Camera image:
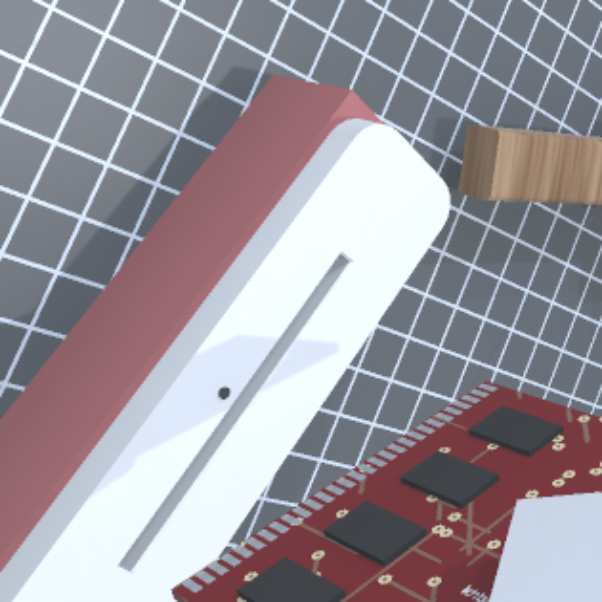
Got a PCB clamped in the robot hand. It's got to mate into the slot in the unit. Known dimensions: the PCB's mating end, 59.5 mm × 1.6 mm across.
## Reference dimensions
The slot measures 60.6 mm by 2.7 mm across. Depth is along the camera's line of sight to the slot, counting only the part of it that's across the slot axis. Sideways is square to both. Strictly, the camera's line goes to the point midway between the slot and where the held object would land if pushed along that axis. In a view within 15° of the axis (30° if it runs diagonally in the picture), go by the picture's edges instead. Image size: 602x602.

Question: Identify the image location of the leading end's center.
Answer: [347, 477]
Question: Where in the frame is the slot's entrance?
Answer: [242, 405]
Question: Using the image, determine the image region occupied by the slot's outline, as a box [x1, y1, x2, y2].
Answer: [119, 254, 351, 573]
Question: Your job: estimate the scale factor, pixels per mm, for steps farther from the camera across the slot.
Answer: 4.8
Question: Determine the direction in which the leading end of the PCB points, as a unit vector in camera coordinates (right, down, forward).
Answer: [-0.74, -0.09, 0.67]
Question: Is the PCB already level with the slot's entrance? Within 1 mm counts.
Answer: no
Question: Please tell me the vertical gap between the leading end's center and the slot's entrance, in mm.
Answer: 30.1 mm
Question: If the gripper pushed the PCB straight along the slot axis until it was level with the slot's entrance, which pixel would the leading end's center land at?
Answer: [243, 415]
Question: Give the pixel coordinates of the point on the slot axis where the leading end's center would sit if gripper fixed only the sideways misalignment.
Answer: [346, 466]
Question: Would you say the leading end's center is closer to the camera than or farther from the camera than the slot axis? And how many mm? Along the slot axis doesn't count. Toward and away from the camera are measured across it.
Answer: farther, 1.3 mm
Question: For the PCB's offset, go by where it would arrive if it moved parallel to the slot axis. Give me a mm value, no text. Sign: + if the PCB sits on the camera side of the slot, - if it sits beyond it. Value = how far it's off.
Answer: -1.3
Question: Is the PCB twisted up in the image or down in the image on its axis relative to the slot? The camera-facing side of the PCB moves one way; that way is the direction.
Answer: up
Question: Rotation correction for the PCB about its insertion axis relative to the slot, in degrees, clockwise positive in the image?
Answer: -33.3
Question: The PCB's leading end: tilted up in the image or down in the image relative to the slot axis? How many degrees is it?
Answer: down, 4.1°
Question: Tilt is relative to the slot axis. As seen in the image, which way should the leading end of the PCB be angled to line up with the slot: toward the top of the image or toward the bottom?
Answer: top
